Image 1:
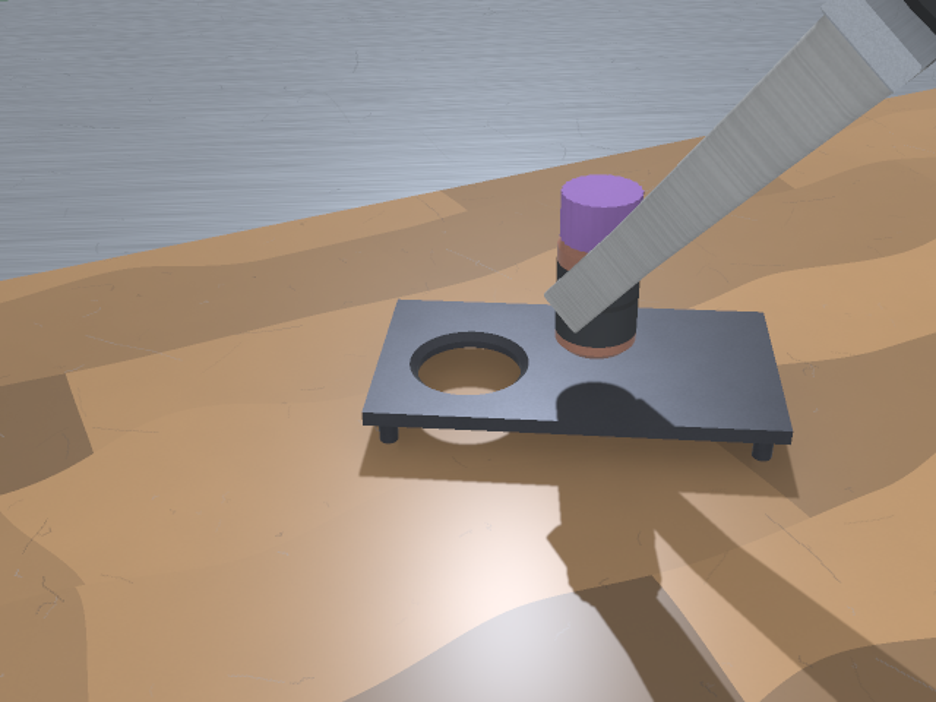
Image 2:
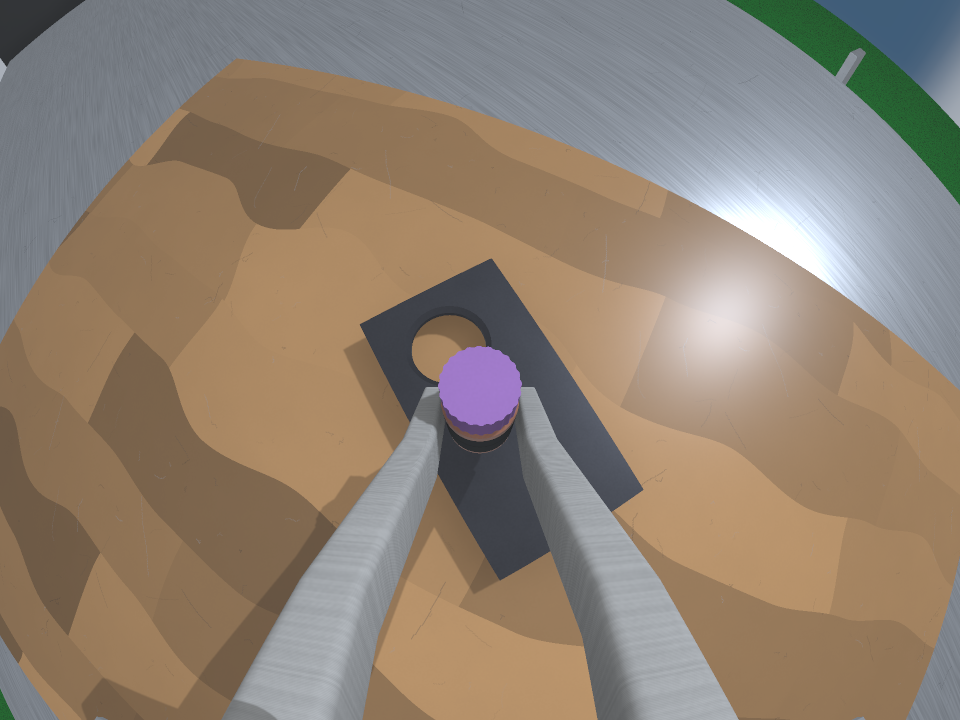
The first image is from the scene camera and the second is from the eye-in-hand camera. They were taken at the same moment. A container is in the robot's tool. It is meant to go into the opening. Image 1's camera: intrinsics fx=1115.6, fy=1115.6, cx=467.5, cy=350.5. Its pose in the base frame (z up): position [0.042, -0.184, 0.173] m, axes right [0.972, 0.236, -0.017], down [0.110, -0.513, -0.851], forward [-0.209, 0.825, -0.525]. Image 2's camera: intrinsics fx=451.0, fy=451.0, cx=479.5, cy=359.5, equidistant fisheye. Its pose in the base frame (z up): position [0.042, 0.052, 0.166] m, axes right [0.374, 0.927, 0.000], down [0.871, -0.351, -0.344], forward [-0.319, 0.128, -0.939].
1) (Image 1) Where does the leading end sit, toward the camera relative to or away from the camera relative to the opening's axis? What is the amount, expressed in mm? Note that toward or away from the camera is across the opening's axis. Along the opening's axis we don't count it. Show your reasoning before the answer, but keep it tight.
Image 1: leading end at (594, 341), opening at (469, 361)
Image 2: leading end at (479, 422), opening at (448, 344)
Let g be the gap along the axis, d the offset away from image 1's camera, and s the offset to the right in image 1
s ≈ 33.1 mm
In image 1 it looks 4.5 mm out along the axis: 0.85 g + 0.53 d - 0.03 s = 4.5
In image 2 it looks 5.7 mm across the axis (right is positive): 0.93 d + 0.37 s = 5.7
Solving: g = 10.9 mm, d = -7.0 mm
So: toward, 7.0 mm
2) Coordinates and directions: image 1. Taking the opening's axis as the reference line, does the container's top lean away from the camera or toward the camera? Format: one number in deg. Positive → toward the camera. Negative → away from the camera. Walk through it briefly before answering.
If it were straight, the container would be seen about 59° from end-on
It's seen about 59° from end-on
Its top leans 59 - 59 = 0°
So: 0
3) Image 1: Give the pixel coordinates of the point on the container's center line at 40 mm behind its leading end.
(601, 199)
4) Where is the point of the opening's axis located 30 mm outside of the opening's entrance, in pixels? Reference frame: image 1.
(467, 262)
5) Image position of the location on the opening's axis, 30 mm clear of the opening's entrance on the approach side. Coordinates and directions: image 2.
(441, 308)
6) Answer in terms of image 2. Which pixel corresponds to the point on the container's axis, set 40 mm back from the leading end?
(479, 387)
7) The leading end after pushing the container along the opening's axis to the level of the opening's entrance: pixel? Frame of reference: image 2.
(479, 429)
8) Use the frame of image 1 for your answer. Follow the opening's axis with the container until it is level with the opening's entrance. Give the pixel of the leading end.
(593, 378)
